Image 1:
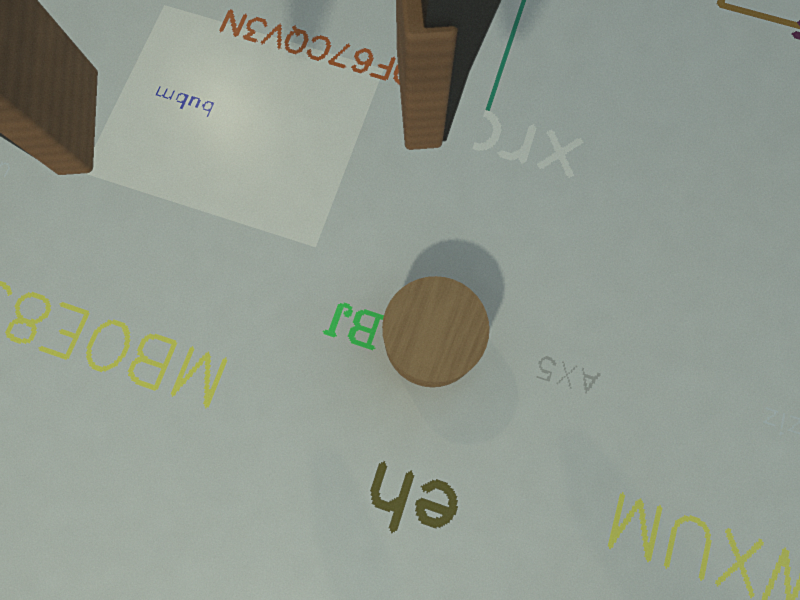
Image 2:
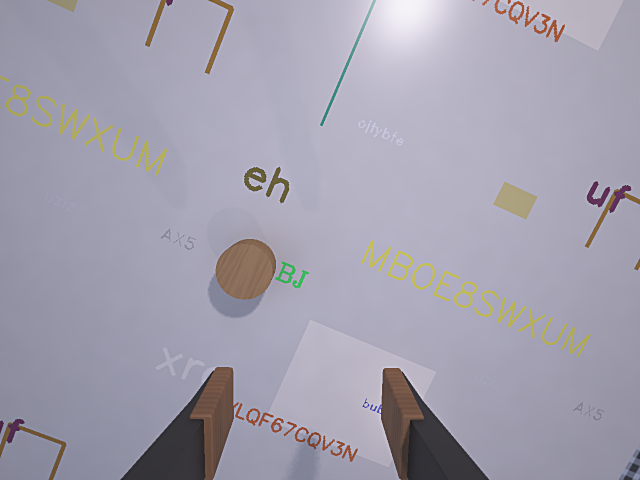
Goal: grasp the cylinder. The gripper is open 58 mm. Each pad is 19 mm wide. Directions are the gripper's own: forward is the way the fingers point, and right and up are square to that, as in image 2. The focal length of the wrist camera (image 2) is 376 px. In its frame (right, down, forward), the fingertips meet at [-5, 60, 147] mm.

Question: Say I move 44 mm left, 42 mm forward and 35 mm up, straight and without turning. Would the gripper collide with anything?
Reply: No
